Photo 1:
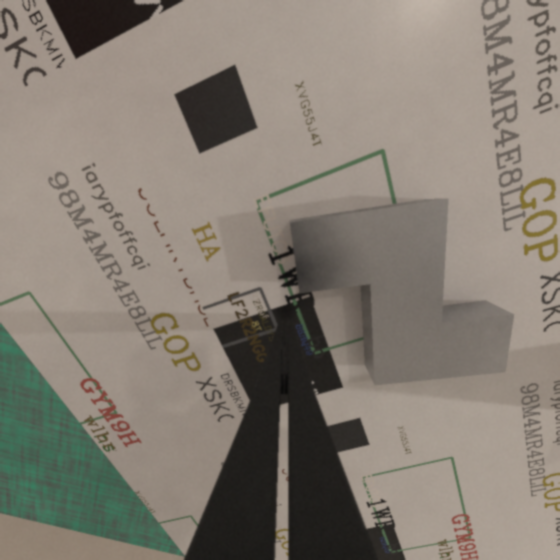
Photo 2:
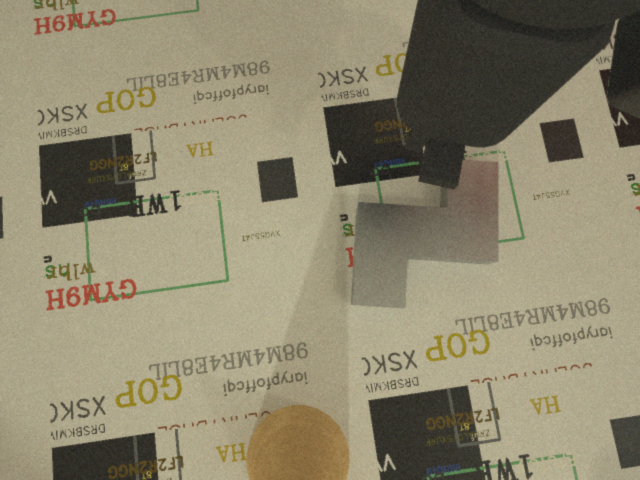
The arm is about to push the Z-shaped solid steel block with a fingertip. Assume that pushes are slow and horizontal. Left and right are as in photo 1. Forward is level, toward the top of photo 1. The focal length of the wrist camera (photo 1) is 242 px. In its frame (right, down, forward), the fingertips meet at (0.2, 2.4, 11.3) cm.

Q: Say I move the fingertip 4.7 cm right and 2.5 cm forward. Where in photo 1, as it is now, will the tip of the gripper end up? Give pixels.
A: (395, 281)

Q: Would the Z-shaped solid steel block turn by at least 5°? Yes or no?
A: Yes

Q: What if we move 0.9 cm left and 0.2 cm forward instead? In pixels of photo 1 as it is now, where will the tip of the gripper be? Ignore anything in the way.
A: (265, 327)

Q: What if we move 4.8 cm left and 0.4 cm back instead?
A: (183, 338)

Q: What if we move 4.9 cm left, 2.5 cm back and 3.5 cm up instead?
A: (147, 439)
